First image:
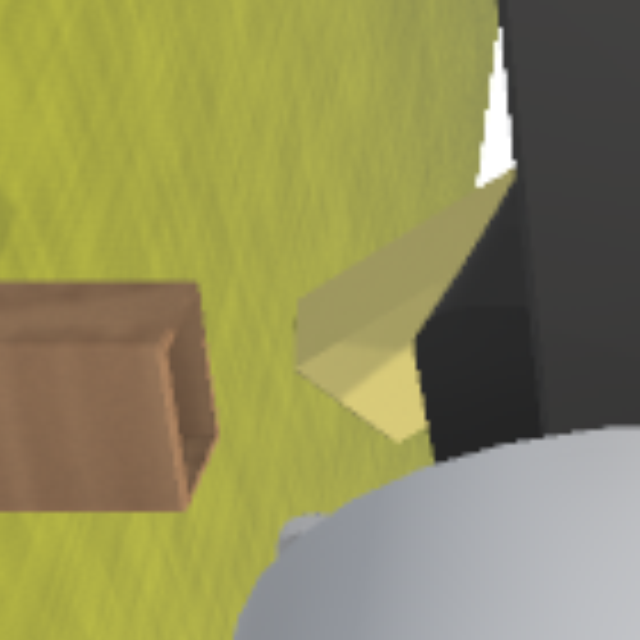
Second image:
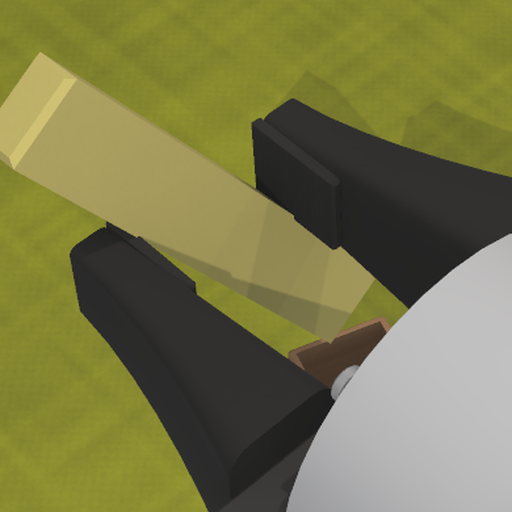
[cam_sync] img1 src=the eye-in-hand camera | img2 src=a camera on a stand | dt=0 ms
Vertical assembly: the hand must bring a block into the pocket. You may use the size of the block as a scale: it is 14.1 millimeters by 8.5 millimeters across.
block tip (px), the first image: [340, 376]
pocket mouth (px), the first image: [193, 394]
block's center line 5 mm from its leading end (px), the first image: [381, 351]
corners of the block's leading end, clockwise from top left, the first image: [296, 317], [382, 381], [383, 434], [294, 370]
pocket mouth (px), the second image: [350, 358]
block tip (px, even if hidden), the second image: [341, 296]
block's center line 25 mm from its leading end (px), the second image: [256, 245]
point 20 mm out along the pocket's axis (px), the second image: [348, 281]
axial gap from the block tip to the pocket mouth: 13 mm
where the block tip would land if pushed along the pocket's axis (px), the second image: [343, 344]
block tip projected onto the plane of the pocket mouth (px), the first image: [202, 376]

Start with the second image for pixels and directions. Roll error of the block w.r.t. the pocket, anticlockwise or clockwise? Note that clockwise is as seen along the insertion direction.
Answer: anticlockwise

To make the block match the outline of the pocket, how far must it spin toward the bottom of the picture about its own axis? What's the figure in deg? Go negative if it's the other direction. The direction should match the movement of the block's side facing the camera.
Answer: 19

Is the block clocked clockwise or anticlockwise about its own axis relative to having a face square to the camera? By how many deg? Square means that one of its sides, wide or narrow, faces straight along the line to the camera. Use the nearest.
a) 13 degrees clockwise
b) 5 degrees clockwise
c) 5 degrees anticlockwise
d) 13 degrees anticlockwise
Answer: b

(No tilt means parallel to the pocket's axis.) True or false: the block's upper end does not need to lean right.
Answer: false

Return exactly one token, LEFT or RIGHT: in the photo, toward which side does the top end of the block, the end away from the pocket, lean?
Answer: LEFT

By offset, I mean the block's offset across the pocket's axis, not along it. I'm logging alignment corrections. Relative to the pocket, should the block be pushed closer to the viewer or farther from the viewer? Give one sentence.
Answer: It should be pushed closer to the viewer.

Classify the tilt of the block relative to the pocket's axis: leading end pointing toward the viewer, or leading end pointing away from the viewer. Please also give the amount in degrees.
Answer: 17 degrees away

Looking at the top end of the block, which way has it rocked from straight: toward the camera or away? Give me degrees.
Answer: Toward the camera, 17°

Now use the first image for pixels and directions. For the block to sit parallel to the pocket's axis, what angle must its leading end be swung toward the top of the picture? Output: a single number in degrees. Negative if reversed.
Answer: 27

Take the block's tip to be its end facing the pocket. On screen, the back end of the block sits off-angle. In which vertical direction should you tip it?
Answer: Down
